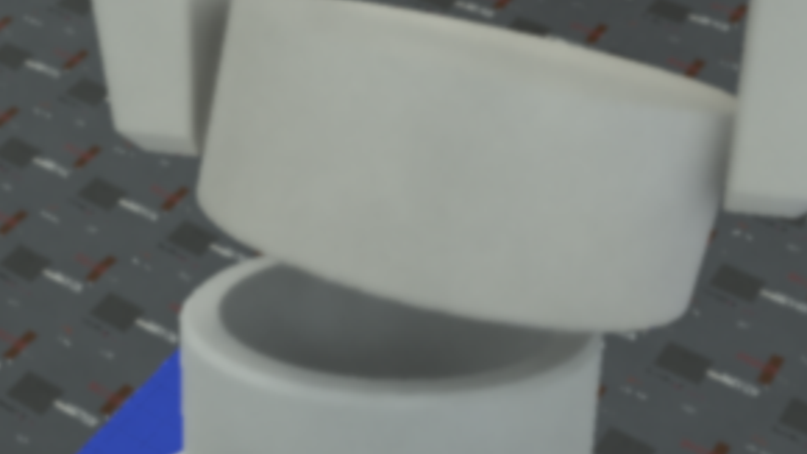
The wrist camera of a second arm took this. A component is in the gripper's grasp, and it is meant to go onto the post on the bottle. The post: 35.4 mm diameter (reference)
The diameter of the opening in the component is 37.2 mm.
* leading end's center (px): (439, 242)
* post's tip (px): (389, 308)
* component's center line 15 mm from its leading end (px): (483, 62)
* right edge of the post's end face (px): (593, 316)
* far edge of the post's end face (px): (395, 242)
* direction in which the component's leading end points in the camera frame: [-0.19, 0.93, 0.32]
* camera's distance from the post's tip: 11.9 cm
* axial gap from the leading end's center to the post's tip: 6 mm
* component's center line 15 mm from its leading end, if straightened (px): (448, 61)
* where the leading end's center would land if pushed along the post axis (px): (436, 308)
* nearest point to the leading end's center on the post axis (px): (392, 242)
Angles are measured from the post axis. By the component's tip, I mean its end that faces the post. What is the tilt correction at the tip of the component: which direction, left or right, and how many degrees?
Right, 11°
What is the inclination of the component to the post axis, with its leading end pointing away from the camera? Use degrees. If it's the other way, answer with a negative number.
-5
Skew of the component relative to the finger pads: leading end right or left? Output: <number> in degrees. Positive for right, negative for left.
-9
